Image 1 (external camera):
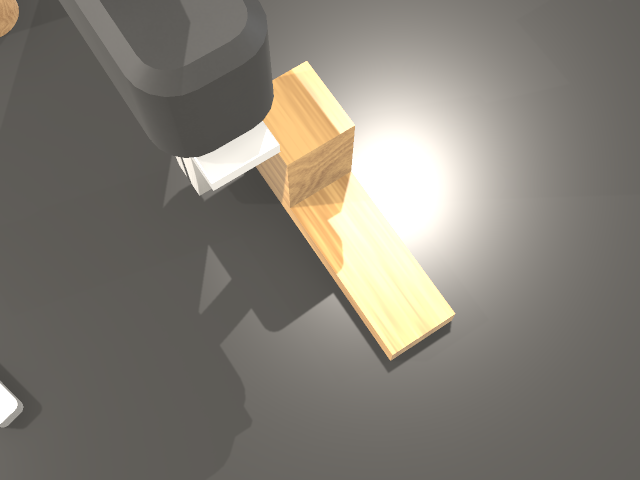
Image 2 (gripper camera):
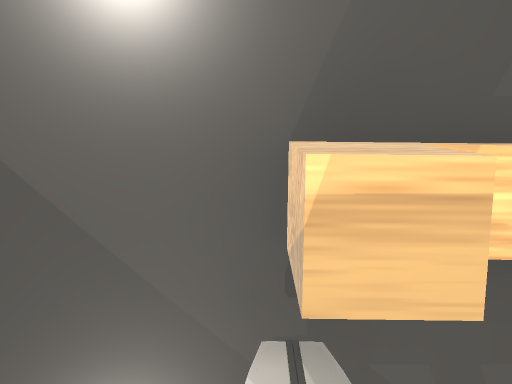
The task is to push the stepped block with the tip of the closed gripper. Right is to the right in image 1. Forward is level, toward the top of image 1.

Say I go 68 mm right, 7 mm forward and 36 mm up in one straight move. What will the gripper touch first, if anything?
The stepped block
